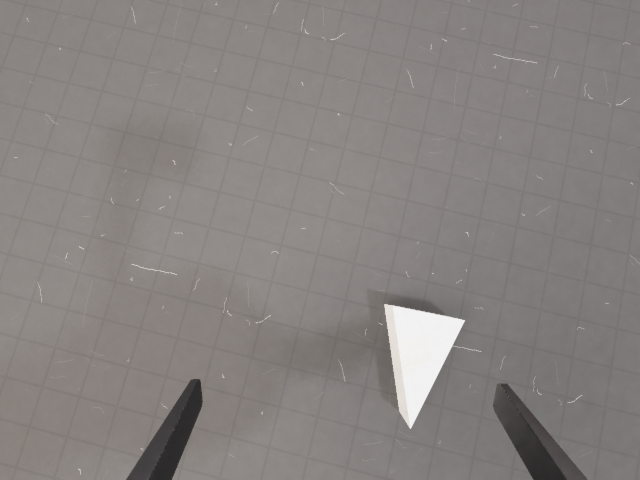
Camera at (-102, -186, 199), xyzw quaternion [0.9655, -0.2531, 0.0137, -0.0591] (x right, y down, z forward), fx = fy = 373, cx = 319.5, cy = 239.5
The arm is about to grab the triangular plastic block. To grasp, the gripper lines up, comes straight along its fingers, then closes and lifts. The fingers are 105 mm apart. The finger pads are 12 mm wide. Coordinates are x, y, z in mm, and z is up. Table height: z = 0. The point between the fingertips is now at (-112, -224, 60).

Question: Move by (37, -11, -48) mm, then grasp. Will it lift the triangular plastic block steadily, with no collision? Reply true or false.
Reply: true
